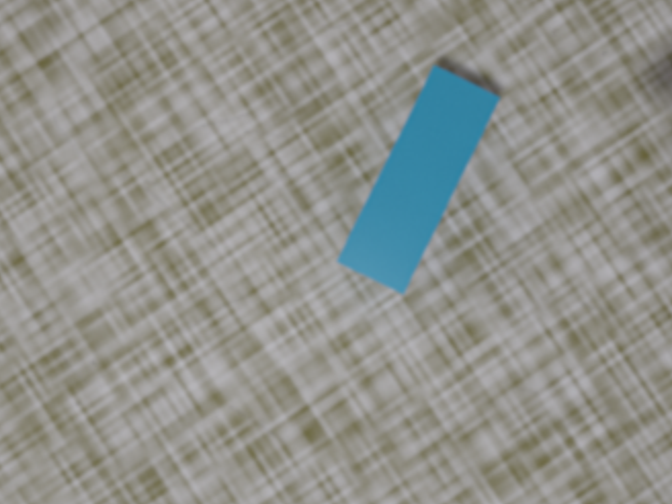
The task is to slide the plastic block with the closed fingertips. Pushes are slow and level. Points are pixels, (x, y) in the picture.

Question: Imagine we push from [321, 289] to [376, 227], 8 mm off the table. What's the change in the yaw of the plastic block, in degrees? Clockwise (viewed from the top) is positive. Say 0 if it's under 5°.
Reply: 0
